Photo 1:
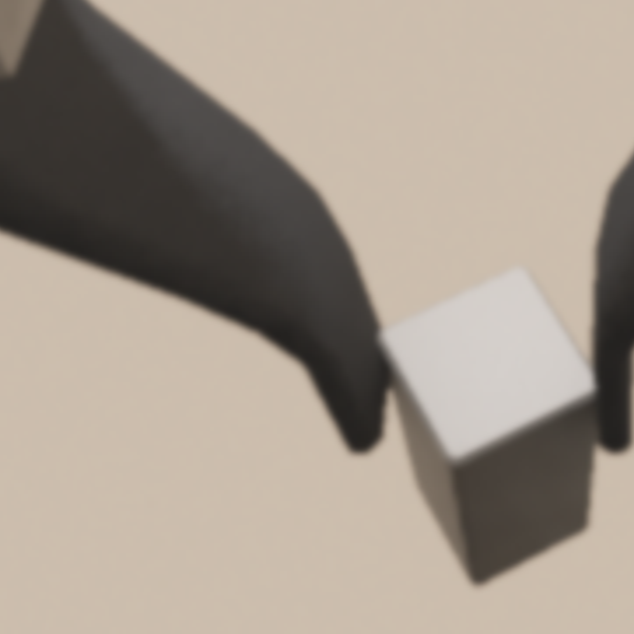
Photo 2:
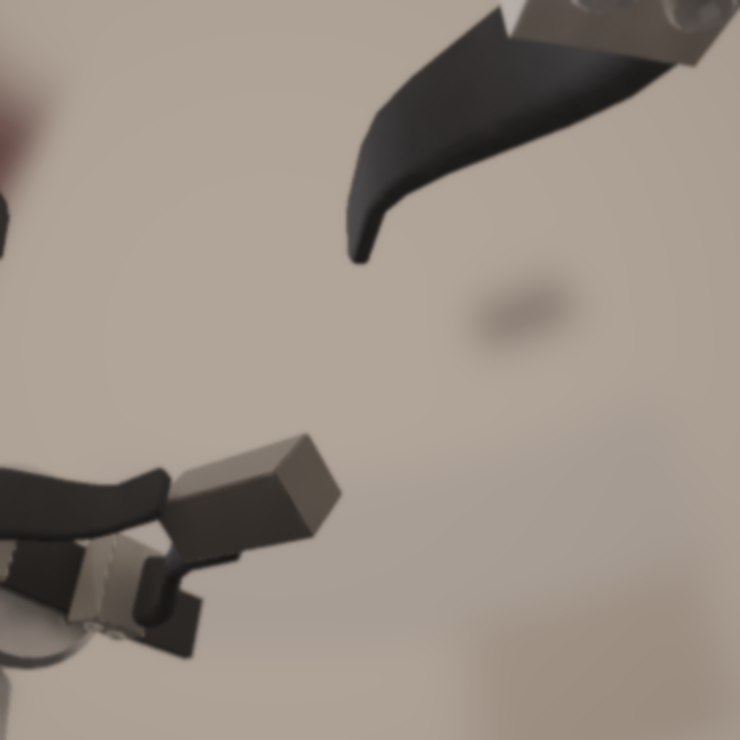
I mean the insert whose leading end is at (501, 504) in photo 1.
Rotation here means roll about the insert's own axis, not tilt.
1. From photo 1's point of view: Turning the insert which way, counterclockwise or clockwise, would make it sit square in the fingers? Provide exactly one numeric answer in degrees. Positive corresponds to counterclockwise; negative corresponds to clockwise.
-31
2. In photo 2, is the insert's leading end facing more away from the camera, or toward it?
Toward
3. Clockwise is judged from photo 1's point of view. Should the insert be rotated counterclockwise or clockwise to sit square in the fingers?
Clockwise
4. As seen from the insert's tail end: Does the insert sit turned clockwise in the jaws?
No
